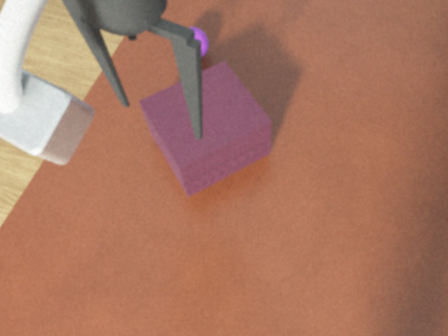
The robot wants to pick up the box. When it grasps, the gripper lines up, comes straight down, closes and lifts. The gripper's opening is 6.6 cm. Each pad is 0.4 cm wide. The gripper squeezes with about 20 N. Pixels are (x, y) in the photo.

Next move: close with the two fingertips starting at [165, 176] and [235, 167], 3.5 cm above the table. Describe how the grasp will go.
It slips out as the fingers close.
